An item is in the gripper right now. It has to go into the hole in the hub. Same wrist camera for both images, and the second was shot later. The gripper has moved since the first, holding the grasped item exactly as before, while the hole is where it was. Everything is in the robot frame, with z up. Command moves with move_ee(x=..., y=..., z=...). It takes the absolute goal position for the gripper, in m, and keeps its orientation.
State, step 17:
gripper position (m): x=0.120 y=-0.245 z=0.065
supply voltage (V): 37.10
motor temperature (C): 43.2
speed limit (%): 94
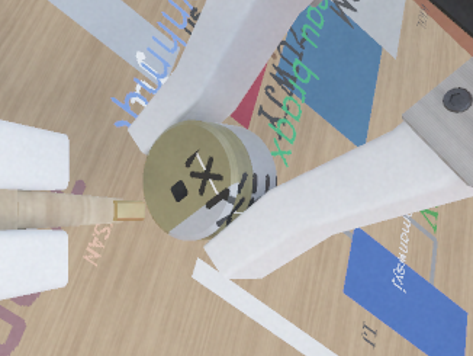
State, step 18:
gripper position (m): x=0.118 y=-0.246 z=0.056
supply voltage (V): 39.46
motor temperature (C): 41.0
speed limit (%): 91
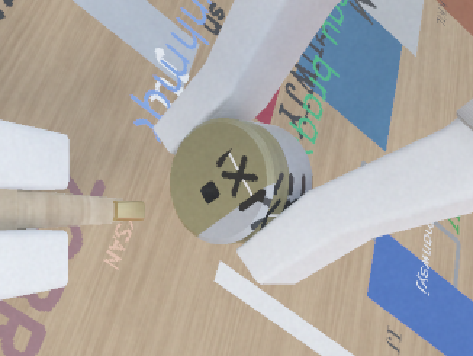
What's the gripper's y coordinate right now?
-0.246
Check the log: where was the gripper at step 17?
x=0.120 y=-0.245 z=0.065
